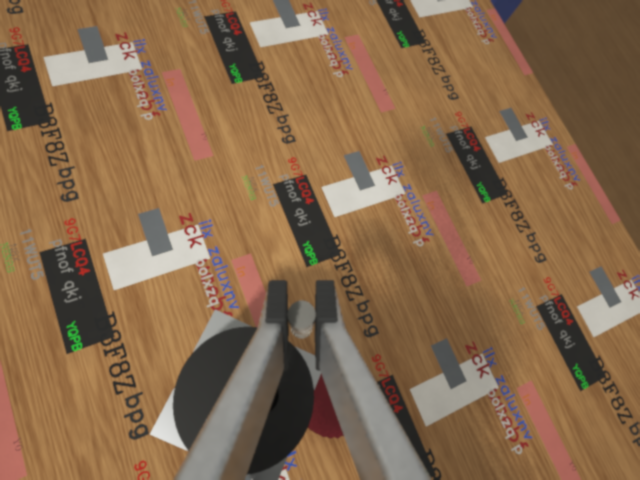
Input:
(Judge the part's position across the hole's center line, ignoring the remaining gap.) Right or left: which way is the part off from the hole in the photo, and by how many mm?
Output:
Right, 12.9 mm
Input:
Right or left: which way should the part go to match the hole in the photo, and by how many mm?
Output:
Left, 12.9 mm
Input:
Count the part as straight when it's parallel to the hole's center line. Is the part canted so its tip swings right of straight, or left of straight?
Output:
Right
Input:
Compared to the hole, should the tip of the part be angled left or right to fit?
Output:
Left.
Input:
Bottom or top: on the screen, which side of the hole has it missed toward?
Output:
top
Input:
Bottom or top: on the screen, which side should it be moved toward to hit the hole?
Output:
bottom
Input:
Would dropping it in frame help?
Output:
Yes
